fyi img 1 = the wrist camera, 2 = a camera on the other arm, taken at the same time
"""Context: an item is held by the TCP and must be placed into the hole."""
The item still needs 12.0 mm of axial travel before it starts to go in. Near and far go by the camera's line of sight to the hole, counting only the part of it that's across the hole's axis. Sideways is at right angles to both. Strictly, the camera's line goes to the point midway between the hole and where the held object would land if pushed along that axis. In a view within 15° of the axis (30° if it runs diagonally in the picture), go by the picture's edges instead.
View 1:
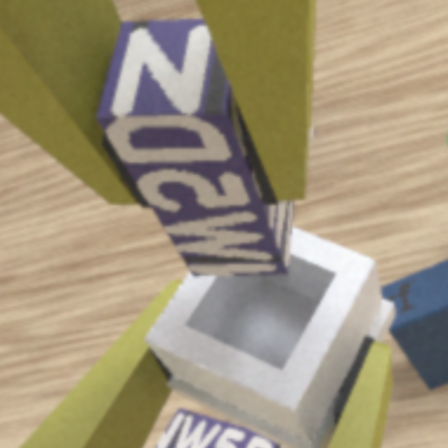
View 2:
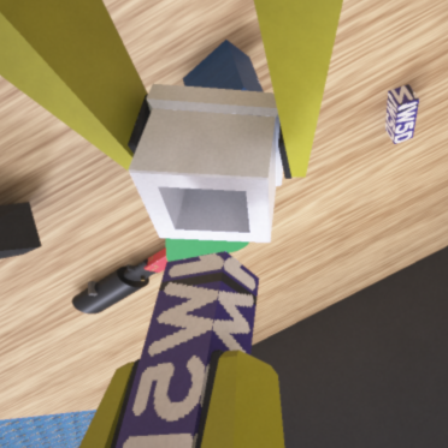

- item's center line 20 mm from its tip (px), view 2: (196, 367)
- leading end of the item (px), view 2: (214, 269)
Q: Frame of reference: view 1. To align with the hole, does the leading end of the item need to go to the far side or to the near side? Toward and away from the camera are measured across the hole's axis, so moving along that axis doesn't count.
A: near side
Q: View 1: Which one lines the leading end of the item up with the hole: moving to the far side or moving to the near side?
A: near side
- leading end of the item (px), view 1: (246, 234)
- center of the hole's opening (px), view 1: (262, 298)
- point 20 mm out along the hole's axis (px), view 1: (235, 241)
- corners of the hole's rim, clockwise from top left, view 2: (157, 186), (246, 191), (250, 233), (174, 229)
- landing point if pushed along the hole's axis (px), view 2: (223, 222)
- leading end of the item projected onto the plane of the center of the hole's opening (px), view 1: (260, 268)
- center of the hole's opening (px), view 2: (208, 211)
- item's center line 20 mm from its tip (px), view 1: (215, 163)
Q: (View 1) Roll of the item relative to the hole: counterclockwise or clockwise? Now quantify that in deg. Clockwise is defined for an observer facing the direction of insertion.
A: 26° counterclockwise
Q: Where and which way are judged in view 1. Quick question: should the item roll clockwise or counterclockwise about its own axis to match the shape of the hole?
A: clockwise
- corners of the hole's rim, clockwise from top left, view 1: (244, 233), (337, 272), (282, 370), (184, 325)
